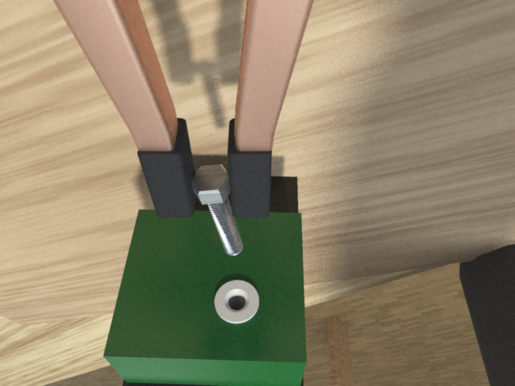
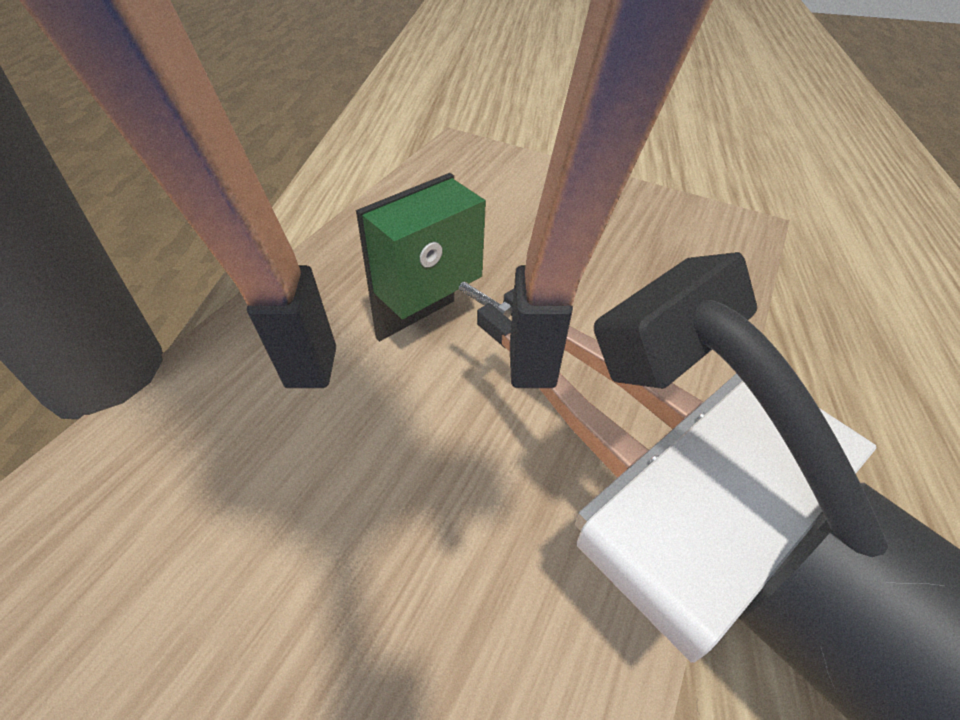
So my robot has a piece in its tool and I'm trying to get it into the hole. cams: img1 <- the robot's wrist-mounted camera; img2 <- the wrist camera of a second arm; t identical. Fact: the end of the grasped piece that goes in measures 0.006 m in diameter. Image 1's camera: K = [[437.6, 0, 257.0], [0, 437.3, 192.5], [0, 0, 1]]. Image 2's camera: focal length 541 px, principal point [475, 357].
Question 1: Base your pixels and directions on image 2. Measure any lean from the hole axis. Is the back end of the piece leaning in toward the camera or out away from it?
away
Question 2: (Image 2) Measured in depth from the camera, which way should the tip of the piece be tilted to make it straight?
Away from the camera
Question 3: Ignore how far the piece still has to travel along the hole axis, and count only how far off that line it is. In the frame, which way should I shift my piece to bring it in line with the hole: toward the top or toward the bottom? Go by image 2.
top
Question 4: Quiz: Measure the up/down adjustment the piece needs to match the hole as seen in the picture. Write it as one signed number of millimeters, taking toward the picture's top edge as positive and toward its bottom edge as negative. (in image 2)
+3 mm
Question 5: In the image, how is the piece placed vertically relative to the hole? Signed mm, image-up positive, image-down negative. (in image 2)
-3 mm
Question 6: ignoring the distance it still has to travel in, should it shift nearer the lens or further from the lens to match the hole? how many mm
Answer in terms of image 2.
nearer the lens, 3 mm
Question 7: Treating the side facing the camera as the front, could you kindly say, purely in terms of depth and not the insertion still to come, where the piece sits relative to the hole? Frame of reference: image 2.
Behind it
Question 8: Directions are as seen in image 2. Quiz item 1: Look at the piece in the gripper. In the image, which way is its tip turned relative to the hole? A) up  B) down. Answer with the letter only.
B
